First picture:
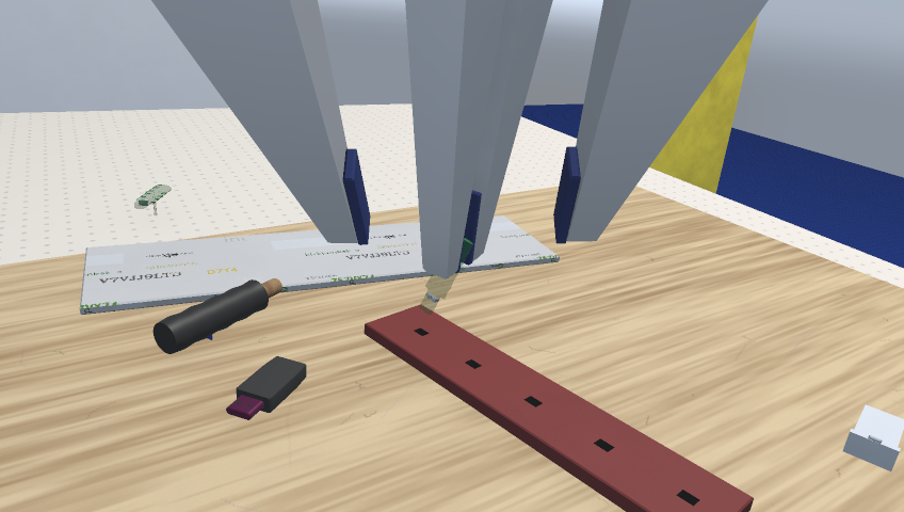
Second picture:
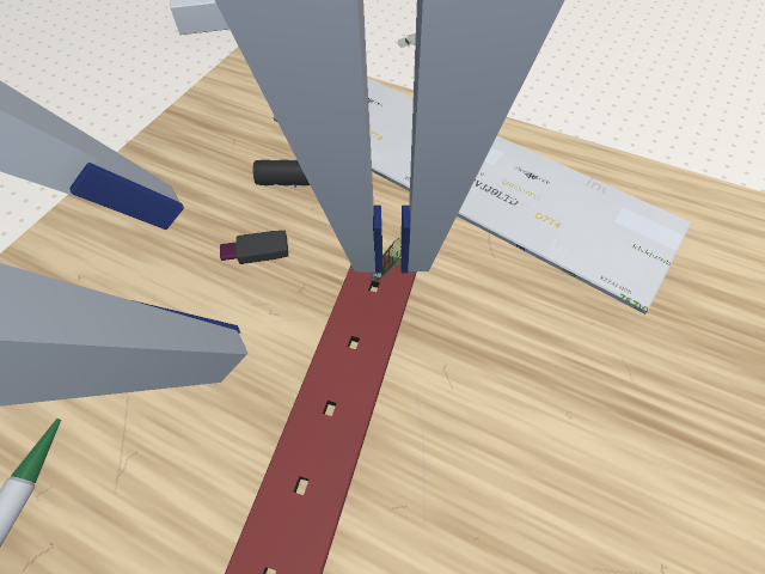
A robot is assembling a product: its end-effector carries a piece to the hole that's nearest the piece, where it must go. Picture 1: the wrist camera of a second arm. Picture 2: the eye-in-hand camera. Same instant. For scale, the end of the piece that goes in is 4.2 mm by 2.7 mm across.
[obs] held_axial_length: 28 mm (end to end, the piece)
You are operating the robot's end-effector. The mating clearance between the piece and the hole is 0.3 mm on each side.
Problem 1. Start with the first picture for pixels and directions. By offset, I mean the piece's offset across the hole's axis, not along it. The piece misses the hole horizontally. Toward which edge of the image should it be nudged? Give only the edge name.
left
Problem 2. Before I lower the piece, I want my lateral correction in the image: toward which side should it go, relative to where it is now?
The left.
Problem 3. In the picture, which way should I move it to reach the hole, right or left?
left
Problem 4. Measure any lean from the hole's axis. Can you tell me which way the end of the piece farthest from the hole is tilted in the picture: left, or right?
Right
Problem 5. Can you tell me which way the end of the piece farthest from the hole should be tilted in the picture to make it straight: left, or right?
Left
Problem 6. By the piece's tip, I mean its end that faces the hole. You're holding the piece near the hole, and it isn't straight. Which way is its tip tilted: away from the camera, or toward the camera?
toward
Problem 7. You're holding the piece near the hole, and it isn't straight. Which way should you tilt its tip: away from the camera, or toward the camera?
away
